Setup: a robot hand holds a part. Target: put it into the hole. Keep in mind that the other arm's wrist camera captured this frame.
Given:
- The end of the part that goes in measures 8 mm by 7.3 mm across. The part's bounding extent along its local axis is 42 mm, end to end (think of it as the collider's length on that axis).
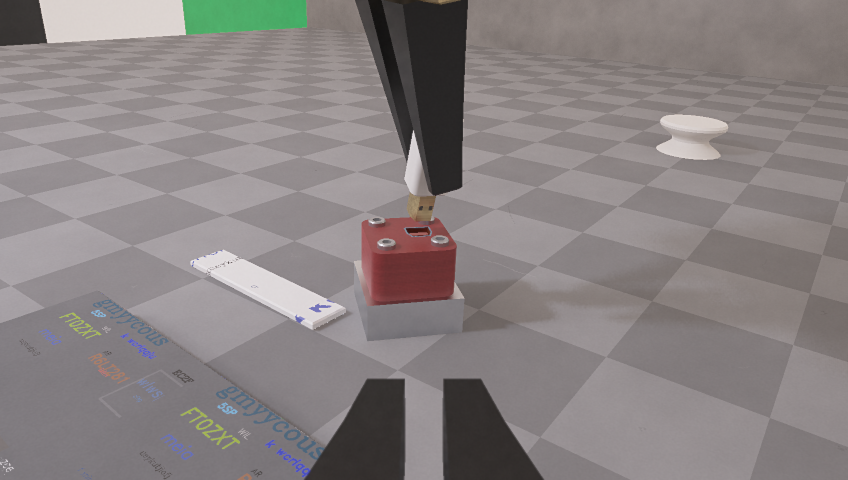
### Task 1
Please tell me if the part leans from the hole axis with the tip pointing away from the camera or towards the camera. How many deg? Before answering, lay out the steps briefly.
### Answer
Tip at [419, 215]
10 mm back along its center line: [424, 191]
If it were straight, that would be at [420, 188]
The difference has a component of 2.3 px towards the camera
At about 0.95 px/mm, that's 2.3 / 0.95 = 2.4 mm
Its top leans asin(2.4 / 10) = 14° that way, so its tip points away from the camera
Final answer: 14° away
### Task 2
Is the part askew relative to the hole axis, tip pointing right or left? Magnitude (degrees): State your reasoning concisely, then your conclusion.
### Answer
Tip at [419, 215]
10 mm back along its center line: [424, 191]
If it were straight, that would be at [420, 188]
The difference has a component of 4.1 px right
At about 2.93 px/mm, that's 4.1 / 2.93 = 1.4 mm
Its top leans asin(1.4 / 10) = 8° that way, so its tip points left
Final answer: 8° left
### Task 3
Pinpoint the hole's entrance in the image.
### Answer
[418, 231]
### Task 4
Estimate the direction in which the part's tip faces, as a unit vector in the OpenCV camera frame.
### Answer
[-0.17, 0.78, 0.61]
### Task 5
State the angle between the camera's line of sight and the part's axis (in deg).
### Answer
55
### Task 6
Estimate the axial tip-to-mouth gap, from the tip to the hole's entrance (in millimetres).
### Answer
6.6
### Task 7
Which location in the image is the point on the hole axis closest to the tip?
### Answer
[419, 214]
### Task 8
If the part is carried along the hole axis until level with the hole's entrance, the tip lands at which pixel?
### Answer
[419, 232]
